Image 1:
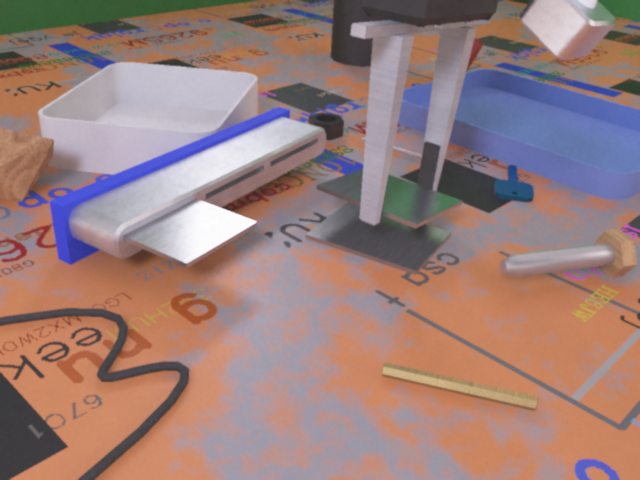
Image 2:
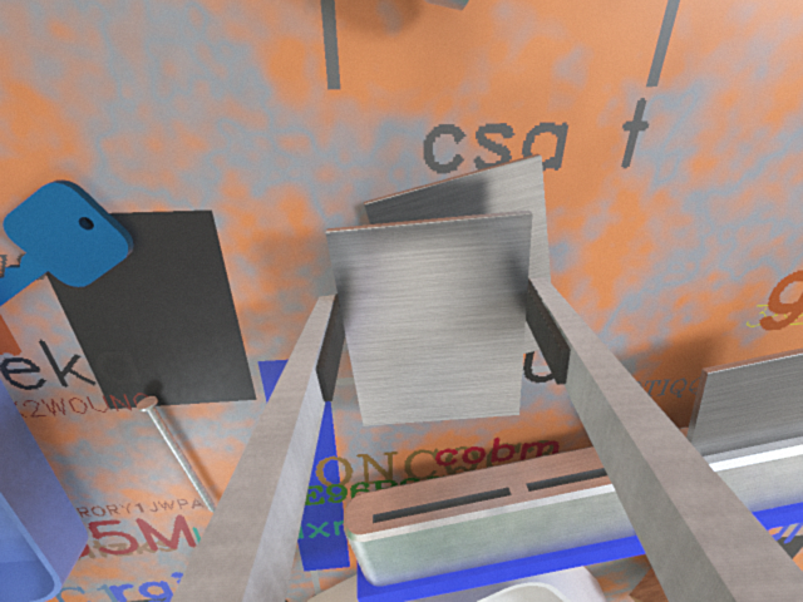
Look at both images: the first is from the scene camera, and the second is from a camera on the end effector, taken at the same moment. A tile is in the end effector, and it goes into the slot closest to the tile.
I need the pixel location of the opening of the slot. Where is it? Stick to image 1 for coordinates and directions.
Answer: (295, 151)
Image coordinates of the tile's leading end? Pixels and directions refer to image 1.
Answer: (342, 177)
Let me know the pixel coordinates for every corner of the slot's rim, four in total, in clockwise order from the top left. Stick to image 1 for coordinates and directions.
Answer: (270, 161), (318, 137), (318, 142), (270, 166)
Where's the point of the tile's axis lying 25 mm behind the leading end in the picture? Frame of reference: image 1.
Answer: (374, 189)
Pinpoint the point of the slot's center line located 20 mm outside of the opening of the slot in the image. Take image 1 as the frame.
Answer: (320, 159)
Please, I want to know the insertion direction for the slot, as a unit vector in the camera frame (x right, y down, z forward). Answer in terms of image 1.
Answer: [-0.83, -0.31, 0.46]
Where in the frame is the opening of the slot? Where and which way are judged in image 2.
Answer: (441, 505)
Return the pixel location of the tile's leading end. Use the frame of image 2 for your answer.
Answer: (440, 417)
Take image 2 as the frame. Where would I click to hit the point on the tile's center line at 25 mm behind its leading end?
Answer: (436, 362)
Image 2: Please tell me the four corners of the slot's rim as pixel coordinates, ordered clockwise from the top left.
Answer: (372, 514), (508, 486), (511, 495), (372, 523)
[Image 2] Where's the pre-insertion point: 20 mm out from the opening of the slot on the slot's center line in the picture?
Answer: (433, 472)
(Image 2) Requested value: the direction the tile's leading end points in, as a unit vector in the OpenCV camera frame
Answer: [0.09, 0.86, 0.50]
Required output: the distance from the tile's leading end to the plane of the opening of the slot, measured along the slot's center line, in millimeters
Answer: 42 mm
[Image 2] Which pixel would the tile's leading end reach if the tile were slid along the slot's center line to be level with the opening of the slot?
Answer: (455, 491)
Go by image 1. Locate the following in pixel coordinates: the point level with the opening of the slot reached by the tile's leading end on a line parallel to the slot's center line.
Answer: (289, 160)
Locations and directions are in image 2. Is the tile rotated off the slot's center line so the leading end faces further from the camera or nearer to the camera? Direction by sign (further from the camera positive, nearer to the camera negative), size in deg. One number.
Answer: 0.0
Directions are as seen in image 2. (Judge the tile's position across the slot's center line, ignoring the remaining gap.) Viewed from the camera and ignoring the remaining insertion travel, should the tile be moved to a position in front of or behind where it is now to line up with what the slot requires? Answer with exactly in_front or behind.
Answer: in_front
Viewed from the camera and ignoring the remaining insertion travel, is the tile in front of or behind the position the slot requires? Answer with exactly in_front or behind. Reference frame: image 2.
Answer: behind
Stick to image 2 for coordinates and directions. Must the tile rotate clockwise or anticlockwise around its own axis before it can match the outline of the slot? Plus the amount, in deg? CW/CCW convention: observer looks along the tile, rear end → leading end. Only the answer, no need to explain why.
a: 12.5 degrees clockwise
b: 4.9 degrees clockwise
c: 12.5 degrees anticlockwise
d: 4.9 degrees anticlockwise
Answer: d
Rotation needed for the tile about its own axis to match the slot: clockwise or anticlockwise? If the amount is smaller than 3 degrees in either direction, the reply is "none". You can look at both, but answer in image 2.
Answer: Anticlockwise
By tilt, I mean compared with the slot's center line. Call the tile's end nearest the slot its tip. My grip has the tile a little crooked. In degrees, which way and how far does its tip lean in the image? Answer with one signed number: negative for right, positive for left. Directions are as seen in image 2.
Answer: 5.5°
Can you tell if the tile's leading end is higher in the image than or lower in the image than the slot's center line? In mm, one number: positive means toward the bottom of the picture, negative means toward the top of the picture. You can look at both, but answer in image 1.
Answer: 7
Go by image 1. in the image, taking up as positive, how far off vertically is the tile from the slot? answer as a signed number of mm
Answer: -7 mm
